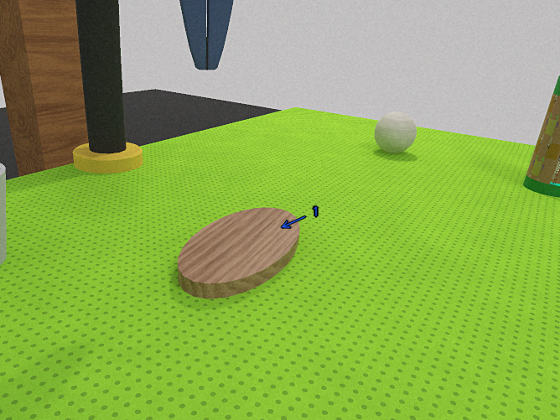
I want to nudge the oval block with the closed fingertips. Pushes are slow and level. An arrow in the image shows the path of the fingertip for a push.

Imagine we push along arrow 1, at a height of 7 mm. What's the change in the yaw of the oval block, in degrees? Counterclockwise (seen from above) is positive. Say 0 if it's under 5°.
0

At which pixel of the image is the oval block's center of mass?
(244, 245)

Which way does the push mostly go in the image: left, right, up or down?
left
